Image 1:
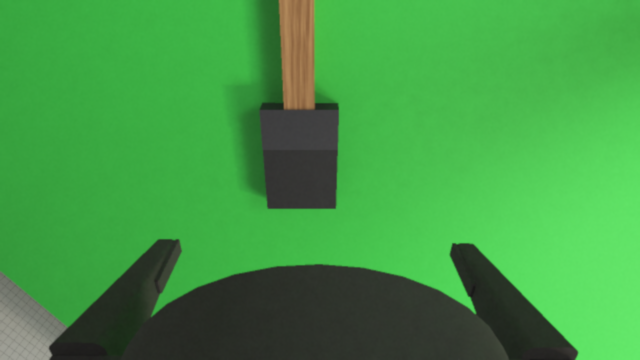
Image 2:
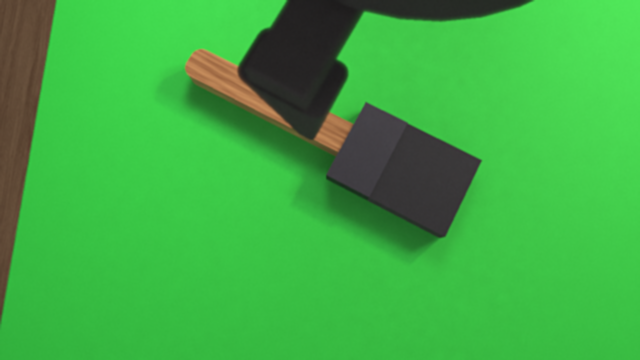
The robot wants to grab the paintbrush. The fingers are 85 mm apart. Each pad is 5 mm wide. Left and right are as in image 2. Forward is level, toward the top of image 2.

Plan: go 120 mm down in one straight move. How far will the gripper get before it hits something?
All the way
